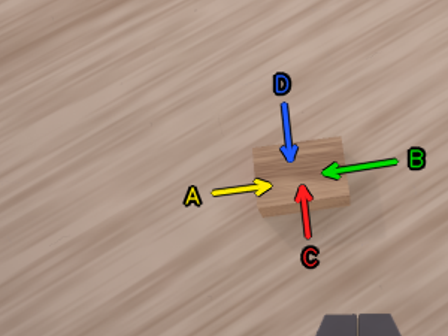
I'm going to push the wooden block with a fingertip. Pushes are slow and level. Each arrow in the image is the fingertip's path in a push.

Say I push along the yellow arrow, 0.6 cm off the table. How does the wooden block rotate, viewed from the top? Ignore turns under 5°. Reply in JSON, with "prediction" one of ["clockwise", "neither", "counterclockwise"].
{"prediction": "neither"}
